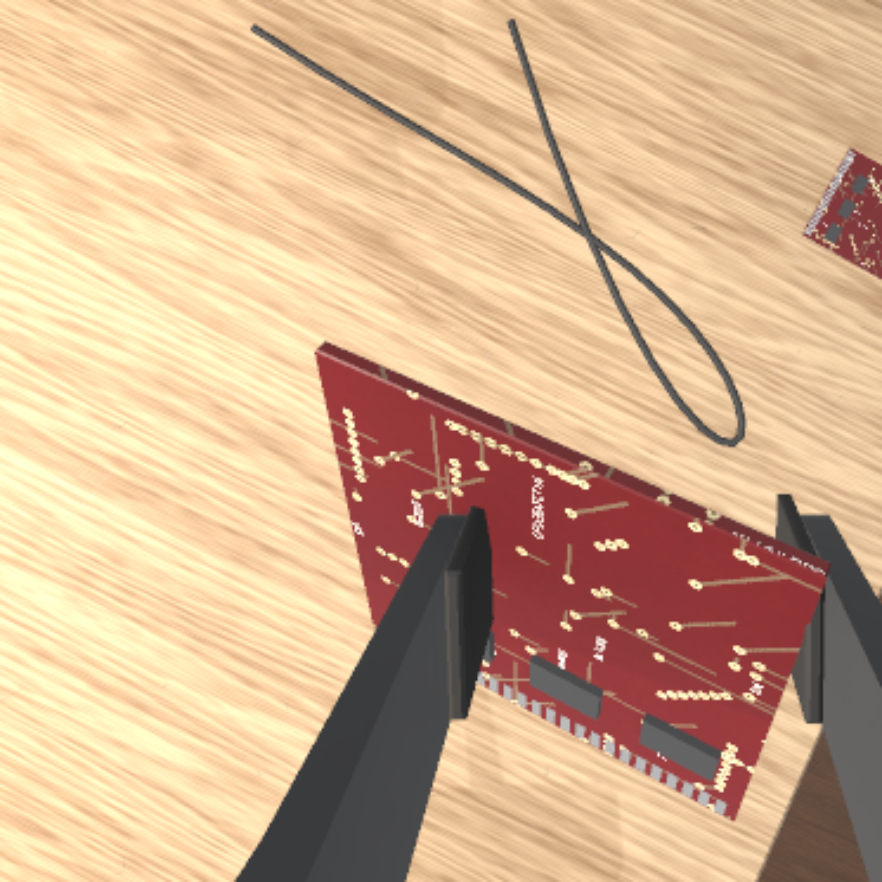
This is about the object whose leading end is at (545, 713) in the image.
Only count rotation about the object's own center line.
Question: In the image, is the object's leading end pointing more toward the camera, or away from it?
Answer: away

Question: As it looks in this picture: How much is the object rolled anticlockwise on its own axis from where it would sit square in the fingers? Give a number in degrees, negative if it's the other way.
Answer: -25

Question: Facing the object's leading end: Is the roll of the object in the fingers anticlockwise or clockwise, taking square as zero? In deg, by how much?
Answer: anticlockwise, 25°

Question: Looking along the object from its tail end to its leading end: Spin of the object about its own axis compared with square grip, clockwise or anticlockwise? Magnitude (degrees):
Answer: clockwise, 25°

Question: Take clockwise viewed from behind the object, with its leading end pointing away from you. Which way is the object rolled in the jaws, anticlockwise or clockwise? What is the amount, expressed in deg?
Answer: clockwise, 25°
